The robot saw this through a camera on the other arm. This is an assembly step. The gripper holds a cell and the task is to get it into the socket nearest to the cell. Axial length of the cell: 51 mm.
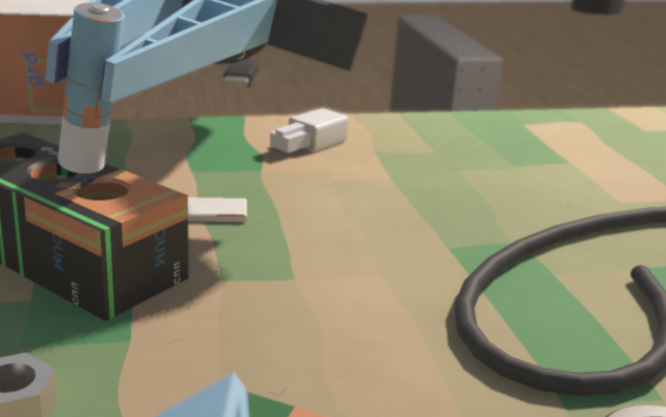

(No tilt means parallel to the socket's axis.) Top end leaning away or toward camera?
toward

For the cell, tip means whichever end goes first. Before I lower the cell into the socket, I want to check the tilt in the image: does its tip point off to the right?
No
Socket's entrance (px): (102, 188)
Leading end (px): (81, 162)
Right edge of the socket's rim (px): (127, 187)
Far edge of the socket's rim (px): (101, 179)
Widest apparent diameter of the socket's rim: 52 px
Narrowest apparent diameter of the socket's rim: 20 px
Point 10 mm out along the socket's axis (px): (100, 159)
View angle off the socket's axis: 67°
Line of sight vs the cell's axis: 60°
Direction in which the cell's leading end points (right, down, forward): [-0.20, 0.84, 0.51]
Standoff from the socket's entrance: 9.6 mm
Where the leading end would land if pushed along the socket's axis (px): (83, 190)
